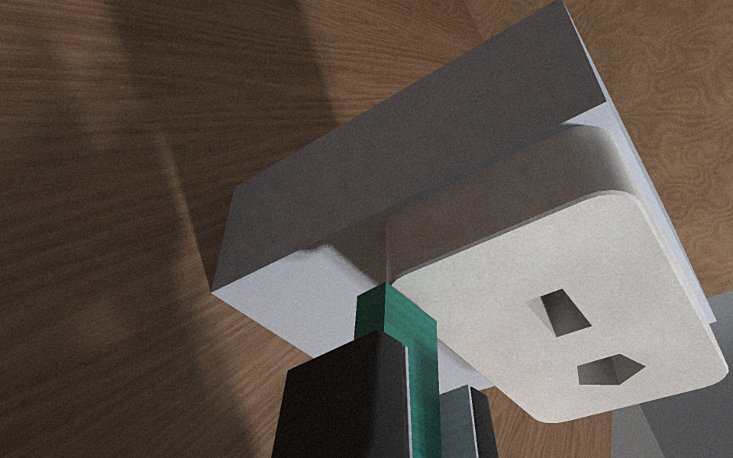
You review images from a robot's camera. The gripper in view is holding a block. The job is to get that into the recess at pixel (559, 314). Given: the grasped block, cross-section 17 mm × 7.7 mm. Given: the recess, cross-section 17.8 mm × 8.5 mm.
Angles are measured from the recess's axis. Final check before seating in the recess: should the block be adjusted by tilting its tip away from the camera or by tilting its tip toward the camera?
It should be adjusted by tilting its tip 3° toward the camera.

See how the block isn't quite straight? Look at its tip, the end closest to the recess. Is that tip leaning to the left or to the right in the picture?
Right

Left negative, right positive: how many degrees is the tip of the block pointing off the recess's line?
2°

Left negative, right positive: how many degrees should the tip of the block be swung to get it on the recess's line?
-2°

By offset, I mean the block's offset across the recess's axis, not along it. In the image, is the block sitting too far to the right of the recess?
No

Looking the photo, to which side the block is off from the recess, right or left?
Left

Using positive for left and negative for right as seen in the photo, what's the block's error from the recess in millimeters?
+33.8 mm

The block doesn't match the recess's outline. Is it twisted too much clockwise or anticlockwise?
anticlockwise

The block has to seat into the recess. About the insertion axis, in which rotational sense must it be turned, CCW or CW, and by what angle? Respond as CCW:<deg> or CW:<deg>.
CW:6

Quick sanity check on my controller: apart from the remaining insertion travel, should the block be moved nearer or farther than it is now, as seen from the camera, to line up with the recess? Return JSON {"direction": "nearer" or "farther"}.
{"direction": "farther"}

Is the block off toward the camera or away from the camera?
toward the camera

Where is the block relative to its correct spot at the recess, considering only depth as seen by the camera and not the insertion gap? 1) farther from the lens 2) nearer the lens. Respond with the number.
2
